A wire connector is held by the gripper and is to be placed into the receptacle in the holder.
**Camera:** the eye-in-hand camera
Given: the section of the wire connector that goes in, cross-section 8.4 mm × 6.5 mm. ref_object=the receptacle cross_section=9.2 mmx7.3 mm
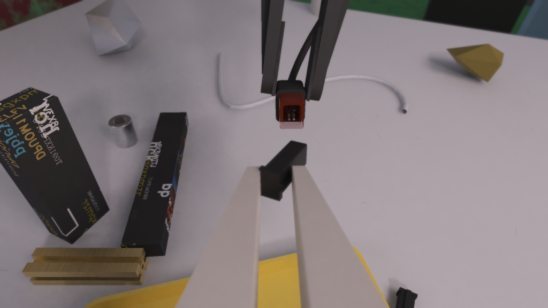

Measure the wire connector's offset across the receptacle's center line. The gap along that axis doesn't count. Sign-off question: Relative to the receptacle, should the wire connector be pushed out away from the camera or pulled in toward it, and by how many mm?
In toward the camera, 4.1 mm
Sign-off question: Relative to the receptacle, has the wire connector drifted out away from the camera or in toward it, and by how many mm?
Out away from the camera, 4.1 mm
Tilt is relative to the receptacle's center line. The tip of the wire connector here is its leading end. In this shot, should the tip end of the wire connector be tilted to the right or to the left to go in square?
It should be tilted to the left.
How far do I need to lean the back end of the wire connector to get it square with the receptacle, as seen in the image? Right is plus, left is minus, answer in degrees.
27°
